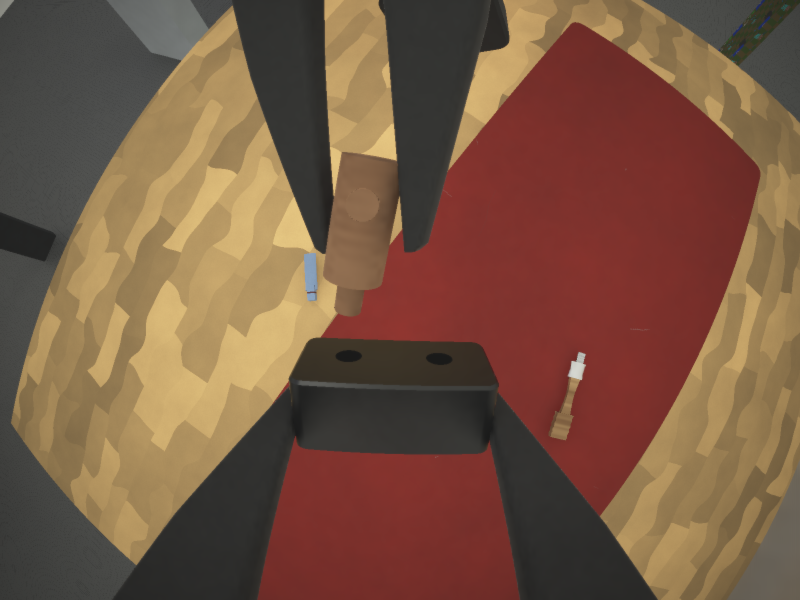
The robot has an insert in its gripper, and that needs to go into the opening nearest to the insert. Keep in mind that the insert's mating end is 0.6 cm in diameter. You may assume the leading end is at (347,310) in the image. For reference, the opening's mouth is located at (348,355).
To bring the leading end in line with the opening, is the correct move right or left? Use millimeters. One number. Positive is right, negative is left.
0
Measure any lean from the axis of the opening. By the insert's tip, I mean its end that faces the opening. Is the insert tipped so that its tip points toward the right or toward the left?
Its tip points toward the left.
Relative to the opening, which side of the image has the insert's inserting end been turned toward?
Left
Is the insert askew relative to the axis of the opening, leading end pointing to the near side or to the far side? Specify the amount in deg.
Far side, 6 deg
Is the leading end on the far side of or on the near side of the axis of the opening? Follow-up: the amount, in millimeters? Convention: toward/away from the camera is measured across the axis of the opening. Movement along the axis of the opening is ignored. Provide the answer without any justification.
Near side, 1 mm
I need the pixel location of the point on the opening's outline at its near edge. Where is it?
(348,362)
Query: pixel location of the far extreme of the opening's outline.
(348,350)
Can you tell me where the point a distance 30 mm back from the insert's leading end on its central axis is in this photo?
(370,174)
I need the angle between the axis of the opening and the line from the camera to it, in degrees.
63 deg
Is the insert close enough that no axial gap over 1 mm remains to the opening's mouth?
No
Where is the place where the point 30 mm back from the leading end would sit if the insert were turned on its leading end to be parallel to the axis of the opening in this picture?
(348,171)
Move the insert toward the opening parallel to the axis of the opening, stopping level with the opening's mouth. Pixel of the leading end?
(348,358)
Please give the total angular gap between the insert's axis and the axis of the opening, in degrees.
11 deg
